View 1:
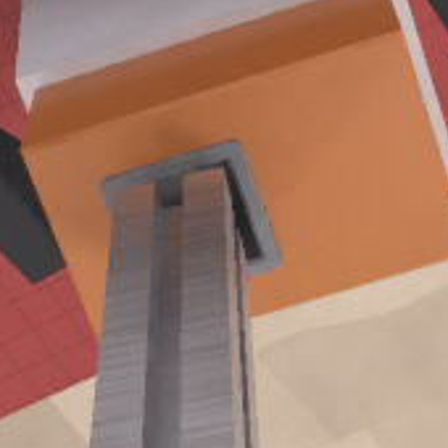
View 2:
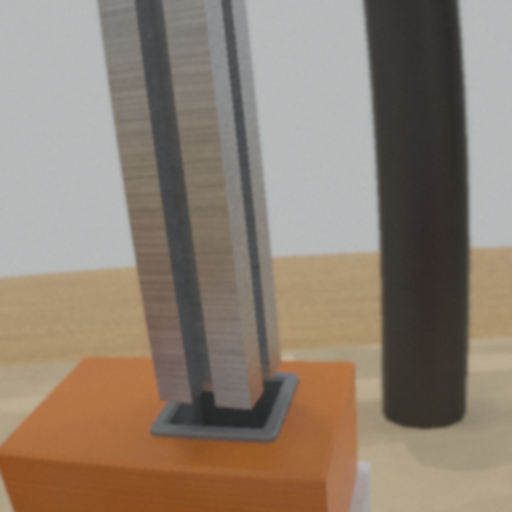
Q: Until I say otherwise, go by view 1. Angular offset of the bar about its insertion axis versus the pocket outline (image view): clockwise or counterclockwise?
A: clockwise

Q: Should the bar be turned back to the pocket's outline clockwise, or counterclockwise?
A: counterclockwise

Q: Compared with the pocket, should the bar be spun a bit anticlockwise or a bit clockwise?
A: anticlockwise

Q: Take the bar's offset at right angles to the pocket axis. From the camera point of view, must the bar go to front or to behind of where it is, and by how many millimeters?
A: To behind, 2.3 mm

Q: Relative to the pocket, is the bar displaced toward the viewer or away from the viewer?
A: Toward the viewer

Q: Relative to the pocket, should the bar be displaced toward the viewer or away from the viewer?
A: Away from the viewer

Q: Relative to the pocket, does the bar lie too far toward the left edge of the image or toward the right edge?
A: It lies too far toward the left edge.
